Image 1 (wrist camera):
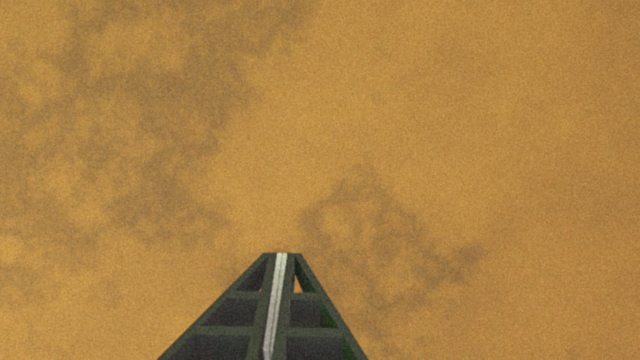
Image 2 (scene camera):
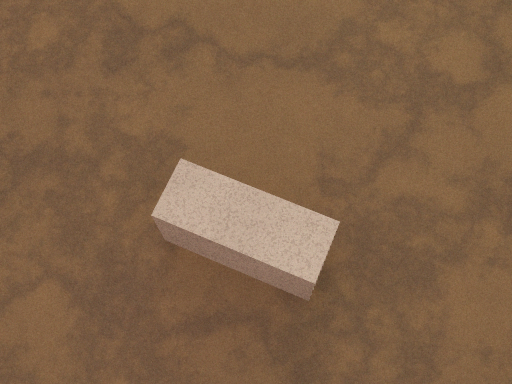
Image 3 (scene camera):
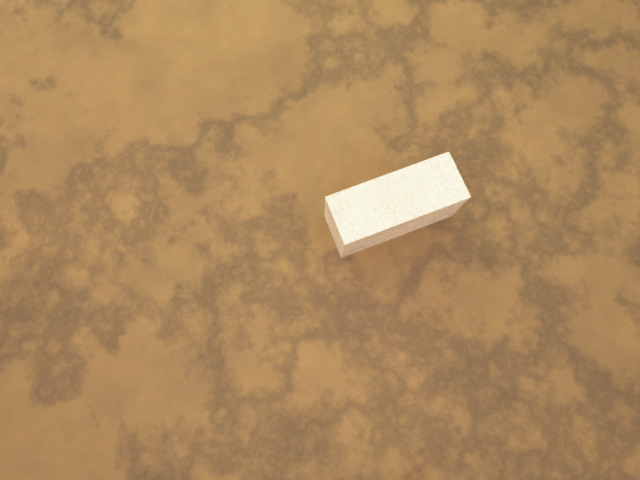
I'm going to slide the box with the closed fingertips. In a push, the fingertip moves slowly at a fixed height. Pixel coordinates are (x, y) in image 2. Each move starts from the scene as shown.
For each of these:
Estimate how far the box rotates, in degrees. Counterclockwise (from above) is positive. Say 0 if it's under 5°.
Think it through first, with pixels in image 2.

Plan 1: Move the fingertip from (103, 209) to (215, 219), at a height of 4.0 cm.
Center of mass: (246, 231)
The line of the push goes through the center of mass.
That leaves almost no lever to turn it.
Answer: 0

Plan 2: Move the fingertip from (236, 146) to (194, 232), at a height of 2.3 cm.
Center of mass: (246, 231)
Looking along the push, its line passes 2.7 cm right of the center of mass.
Pushing on the right turns it counterclockwise.
Answer: 39

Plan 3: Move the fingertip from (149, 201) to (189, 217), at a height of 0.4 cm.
Center of mass: (246, 231)
The line of the push goes through the center of mass.
That leaves almost no lever to turn it.
Answer: 0
